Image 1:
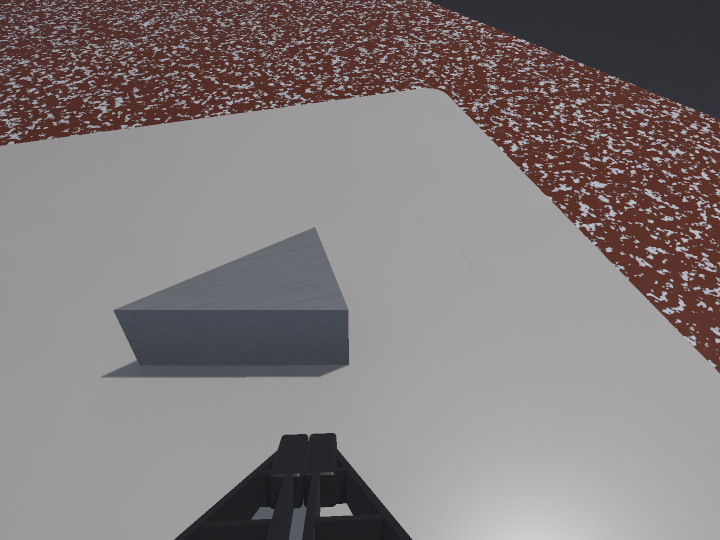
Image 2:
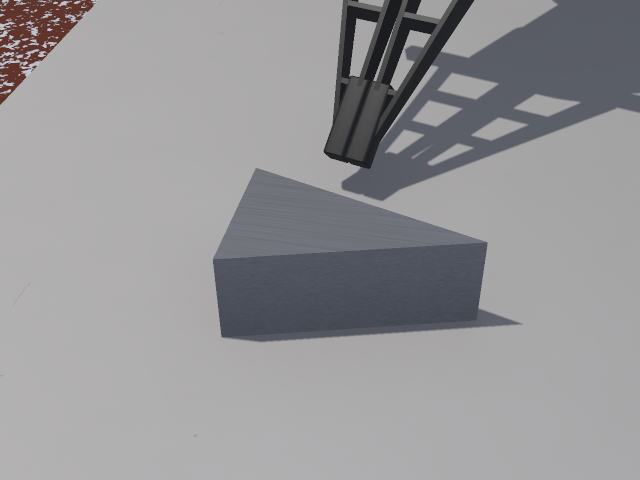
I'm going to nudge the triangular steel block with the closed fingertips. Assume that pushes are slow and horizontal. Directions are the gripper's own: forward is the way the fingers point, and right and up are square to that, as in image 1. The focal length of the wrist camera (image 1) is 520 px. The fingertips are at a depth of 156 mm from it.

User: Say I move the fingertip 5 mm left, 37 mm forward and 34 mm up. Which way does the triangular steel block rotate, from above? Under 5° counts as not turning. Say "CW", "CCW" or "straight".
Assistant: CCW

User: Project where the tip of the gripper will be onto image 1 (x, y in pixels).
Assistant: [300, 320]
